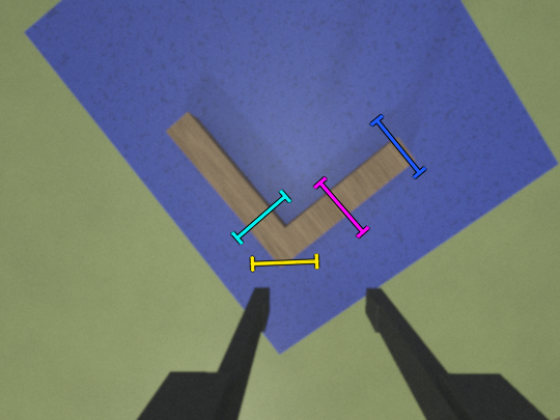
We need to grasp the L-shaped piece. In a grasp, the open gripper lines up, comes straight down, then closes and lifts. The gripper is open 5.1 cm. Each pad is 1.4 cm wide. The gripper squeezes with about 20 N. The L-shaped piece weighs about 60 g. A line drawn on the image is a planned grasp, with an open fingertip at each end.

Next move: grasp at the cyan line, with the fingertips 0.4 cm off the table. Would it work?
Yes.
